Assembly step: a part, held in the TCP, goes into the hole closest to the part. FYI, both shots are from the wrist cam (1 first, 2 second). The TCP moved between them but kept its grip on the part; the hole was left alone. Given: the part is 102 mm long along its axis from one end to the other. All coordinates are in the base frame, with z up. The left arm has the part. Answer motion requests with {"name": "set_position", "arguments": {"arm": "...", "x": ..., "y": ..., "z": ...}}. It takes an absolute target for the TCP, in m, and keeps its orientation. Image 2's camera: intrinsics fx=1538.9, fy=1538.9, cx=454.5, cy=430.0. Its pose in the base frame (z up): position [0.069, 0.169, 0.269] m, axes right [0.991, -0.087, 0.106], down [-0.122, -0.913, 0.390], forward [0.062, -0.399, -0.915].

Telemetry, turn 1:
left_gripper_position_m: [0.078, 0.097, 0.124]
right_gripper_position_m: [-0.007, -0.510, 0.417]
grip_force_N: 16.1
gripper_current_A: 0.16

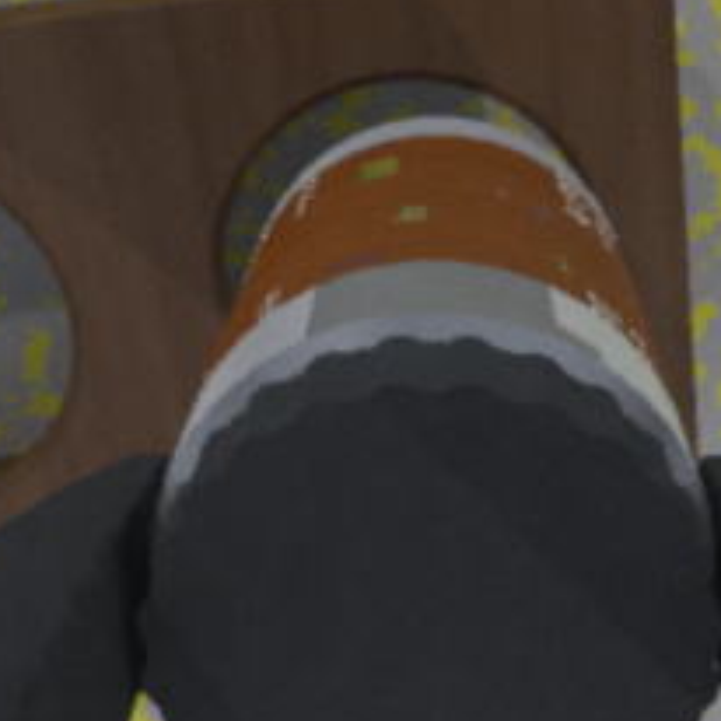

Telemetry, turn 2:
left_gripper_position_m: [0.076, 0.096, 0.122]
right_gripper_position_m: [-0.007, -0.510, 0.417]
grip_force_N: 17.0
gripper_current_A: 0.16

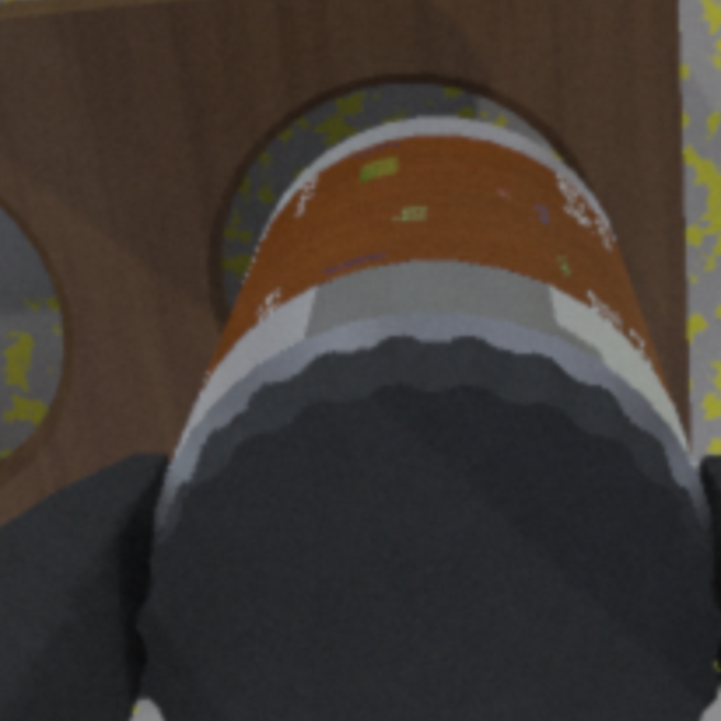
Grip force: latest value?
17.0 N

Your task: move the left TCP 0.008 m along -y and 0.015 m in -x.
{"name": "set_position", "arguments": {"arm": "left", "x": 0.061, "y": 0.088, "z": 0.122}}

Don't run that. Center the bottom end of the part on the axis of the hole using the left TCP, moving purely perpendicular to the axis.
{"name": "set_position", "arguments": {"arm": "left", "x": 0.073, "y": 0.097, "z": 0.122}}
